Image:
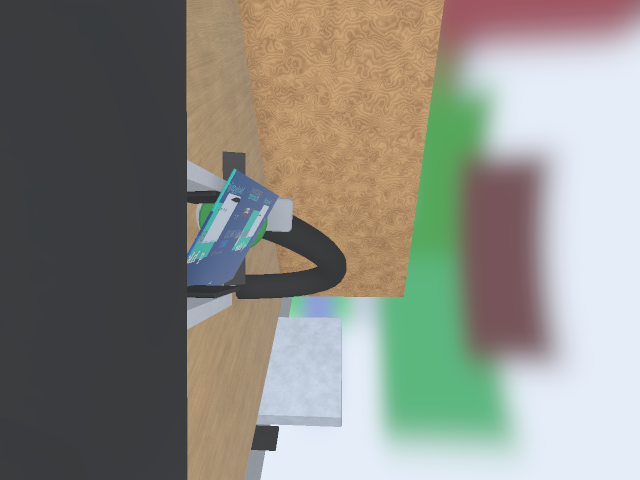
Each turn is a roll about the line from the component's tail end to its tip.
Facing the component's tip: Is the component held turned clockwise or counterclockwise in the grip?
counterclockwise
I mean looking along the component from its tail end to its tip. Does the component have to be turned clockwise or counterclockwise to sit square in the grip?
counterclockwise
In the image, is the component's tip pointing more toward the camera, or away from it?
away
